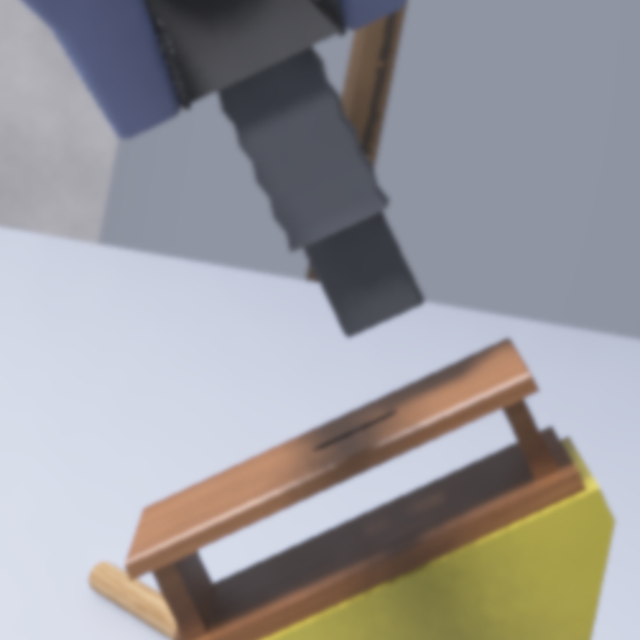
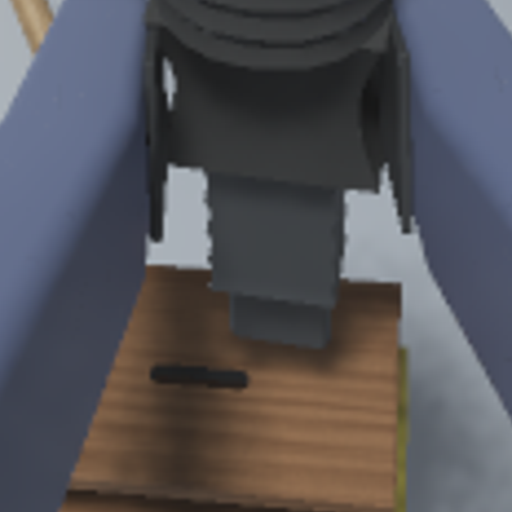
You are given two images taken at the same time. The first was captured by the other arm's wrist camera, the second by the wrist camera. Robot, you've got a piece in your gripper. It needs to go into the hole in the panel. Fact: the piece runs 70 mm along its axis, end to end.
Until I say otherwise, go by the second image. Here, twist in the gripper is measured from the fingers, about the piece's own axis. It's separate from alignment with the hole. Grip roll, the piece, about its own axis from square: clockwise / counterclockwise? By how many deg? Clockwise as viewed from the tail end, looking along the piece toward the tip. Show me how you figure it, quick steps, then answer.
Across its tip, its midline runs from (233, 328) to (326, 342)
Square in the fingers, that would run from (233, 337) to (326, 333)
So it's rolled about 12° clockwise
Answer: 12° clockwise
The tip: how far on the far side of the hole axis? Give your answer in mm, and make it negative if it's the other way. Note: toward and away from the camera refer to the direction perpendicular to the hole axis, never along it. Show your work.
The second image: tip at (280, 335), hole at (199, 376)
The first image: tip at (385, 320), hole at (355, 430)
Let g be the gap along the axis, d the offset away from the second image's camera, and s the offset to the right in the second image
s ≈ 9.1 mm
In the second image it looks 3.5 mm out along the axis: 0.53 g + 0.84 d - 0.04 s = 3.5
In the first image it looks 10.5 mm out along the axis: 0.98 g + 0.18 d + 0.01 s = 10.5
Solving: g = 11.1 mm, d = -2.4 mm
Answer: -2.4
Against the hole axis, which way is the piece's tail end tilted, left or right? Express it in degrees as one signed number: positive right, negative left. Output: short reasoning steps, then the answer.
Tip at (280, 335)
30 mm back along its center line: (276, 157)
If it were straight, that would be at (276, 157)
The difference has a component of 0.0 px right
At about 10.17 px/mm, that's 0.0 / 10.17 = 0.0 mm
Its tail end leans asin(0.0 / 30) = 0° that way
Answer: 0
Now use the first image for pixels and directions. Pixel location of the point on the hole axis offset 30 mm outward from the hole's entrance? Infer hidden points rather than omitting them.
(251, 214)
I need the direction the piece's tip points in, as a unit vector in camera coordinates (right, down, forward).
[0.43, 0.90, 0.02]
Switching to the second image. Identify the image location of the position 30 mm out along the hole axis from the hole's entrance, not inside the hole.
(188, 211)
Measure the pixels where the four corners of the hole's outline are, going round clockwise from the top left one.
(151, 362), (250, 370), (248, 390), (148, 382)
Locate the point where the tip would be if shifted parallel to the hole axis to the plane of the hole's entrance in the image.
(281, 392)
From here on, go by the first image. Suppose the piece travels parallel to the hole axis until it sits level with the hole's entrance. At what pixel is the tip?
(424, 400)
